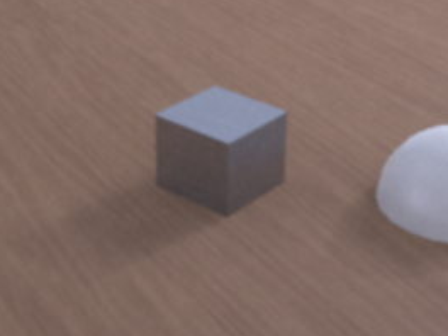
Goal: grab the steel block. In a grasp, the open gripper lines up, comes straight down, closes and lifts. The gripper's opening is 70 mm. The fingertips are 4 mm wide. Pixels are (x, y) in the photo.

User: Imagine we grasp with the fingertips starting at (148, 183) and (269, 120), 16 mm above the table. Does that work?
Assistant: Yes
